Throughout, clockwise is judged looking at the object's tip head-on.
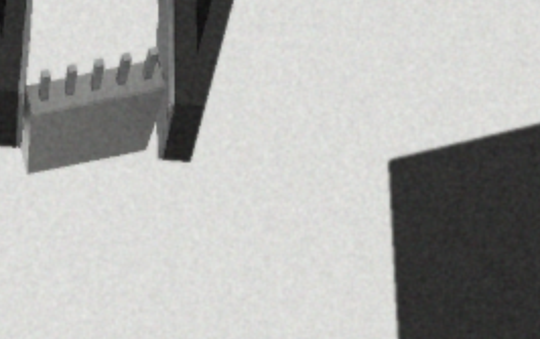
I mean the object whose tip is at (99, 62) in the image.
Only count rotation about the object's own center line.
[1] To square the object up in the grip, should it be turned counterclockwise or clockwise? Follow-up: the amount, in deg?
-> 17 deg clockwise
